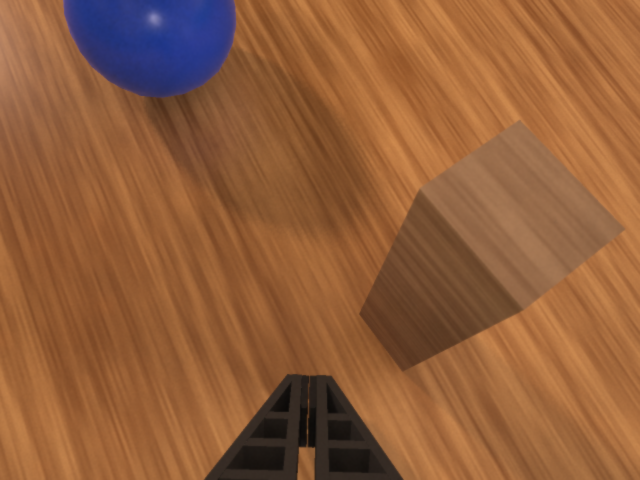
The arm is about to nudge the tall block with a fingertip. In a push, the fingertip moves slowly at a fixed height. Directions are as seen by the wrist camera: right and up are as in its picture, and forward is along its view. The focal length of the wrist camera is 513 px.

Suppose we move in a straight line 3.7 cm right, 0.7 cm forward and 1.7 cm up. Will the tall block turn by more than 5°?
Yes
